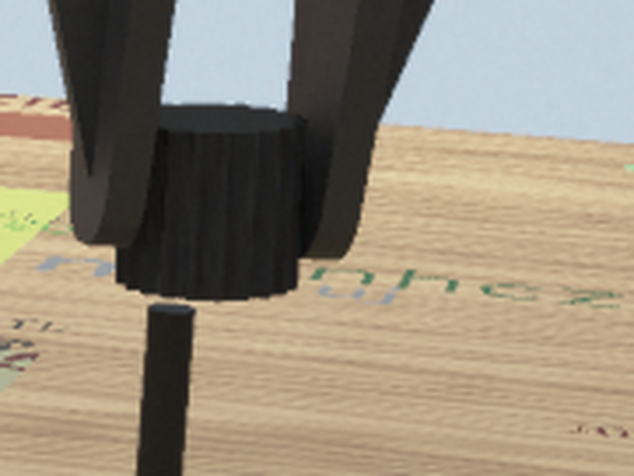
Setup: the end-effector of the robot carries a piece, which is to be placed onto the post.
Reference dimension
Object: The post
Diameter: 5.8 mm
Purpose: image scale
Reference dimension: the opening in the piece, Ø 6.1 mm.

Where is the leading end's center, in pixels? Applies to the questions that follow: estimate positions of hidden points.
(206,282)
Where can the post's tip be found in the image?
(171,307)
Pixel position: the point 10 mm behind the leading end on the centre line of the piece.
(210,199)
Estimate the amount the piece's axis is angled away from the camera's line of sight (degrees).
77.9
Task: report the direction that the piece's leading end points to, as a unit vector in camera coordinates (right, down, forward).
[-0.01, 0.94, 0.34]
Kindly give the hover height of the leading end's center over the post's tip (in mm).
3
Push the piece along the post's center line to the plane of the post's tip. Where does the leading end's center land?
(204,306)
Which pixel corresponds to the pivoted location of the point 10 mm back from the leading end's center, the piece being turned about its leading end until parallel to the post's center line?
(213,199)
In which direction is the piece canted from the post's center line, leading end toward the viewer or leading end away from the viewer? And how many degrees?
1.0° away
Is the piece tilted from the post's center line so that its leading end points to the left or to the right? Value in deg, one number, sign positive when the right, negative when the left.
1.9
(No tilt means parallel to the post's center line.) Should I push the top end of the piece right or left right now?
Right
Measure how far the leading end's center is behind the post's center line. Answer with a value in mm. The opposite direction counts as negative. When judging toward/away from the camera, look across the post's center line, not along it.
2
